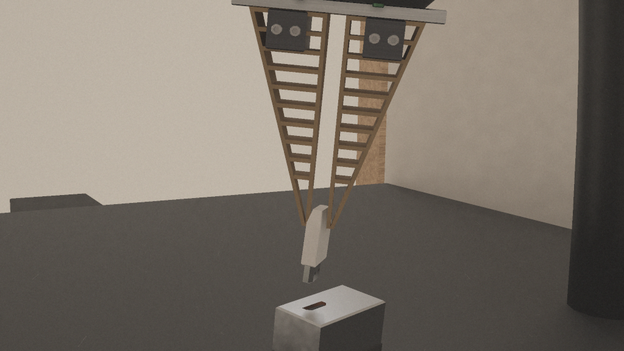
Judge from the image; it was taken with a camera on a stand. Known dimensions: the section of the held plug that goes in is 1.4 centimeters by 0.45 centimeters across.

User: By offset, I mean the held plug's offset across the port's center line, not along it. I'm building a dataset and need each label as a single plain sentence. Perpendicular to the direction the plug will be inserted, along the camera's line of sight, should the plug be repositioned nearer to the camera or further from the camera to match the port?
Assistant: It should be repositioned nearer to the camera.

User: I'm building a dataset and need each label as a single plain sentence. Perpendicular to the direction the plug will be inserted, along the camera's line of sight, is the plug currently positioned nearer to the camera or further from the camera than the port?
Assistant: It is positioned further from the camera.

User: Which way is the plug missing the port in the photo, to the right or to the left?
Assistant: It's missing it to the left.

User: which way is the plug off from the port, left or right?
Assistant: left

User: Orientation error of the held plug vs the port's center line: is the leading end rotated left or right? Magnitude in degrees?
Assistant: left, 3°

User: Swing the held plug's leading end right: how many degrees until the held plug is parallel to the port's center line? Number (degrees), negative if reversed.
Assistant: +3

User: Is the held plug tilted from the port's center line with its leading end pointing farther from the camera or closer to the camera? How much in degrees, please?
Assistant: closer, 1°

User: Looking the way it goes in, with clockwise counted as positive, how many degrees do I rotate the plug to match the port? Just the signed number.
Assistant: +24

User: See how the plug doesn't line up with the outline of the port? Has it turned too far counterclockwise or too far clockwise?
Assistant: counterclockwise
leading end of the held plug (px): (311, 279)
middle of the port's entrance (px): (315, 306)
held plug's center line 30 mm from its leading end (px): (319, 218)
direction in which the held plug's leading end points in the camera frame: [-0.13, 0.97, 0.18]
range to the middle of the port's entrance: 35.6 cm
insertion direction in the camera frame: [-0.09, 0.97, 0.21]
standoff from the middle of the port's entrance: 12 mm
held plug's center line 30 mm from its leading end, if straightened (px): (316, 218)
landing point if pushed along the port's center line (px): (309, 302)
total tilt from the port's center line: 3°
